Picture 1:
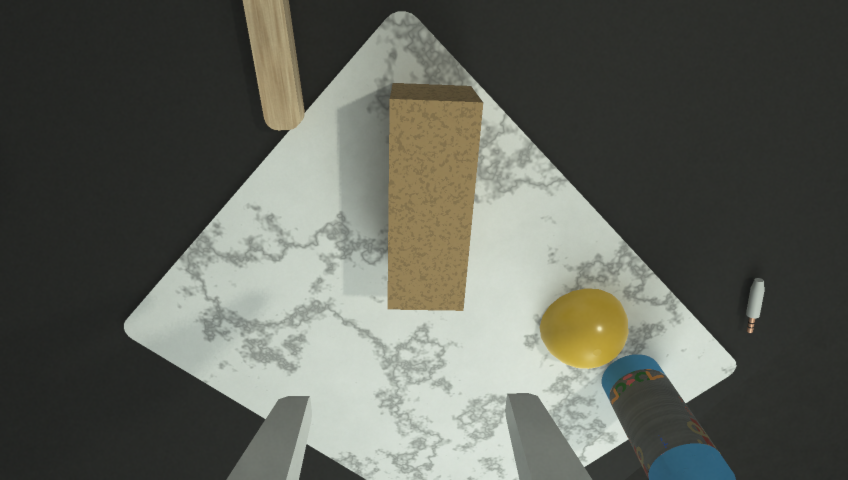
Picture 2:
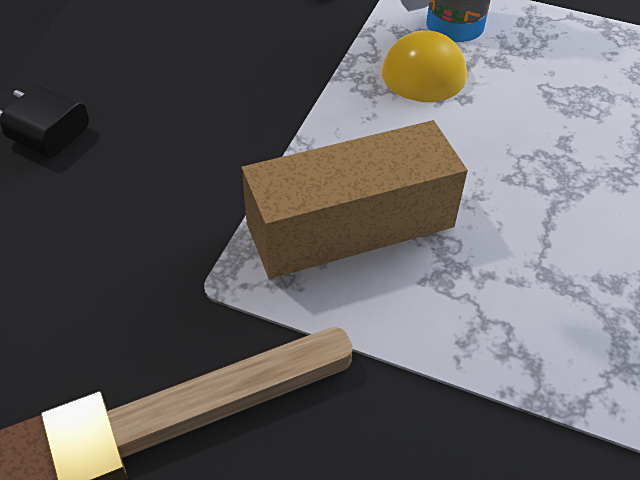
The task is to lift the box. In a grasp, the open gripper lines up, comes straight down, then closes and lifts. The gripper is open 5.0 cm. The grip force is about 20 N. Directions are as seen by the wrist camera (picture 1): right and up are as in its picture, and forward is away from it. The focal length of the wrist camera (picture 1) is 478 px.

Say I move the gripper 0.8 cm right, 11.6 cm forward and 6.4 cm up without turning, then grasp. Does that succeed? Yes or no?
Yes

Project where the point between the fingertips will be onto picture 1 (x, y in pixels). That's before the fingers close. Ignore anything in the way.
[432, 194]

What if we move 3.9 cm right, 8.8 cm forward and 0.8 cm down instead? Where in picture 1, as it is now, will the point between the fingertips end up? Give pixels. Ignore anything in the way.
[503, 353]

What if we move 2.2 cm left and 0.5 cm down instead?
[324, 422]
